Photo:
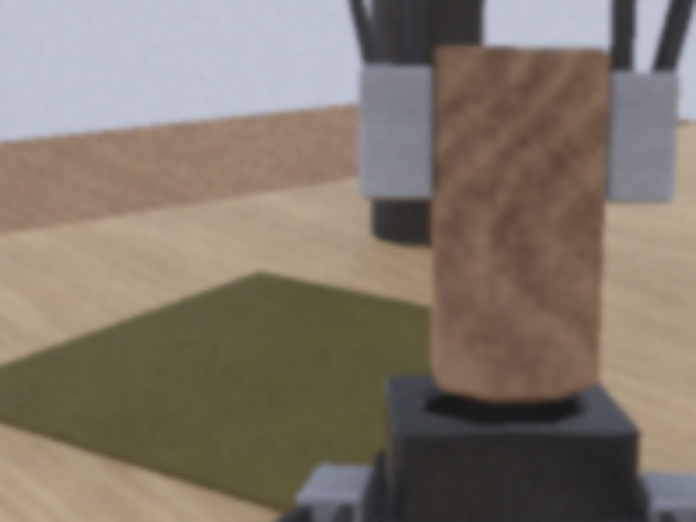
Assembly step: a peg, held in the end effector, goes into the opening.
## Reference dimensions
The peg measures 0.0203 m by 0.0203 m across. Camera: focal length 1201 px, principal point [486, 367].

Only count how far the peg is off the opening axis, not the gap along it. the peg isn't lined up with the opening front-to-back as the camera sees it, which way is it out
forward, toward the camera
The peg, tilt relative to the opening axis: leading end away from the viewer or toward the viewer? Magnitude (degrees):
away, 2 degrees
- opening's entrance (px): [504, 401]
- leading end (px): [513, 380]
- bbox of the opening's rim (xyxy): [424, 382, 585, 423]
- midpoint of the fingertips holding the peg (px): [515, 198]
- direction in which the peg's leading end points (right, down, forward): [-0.01, 0.97, 0.25]
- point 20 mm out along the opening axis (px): [507, 255]
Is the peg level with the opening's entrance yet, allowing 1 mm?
no
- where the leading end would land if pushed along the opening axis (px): [512, 422]
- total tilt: 2 degrees
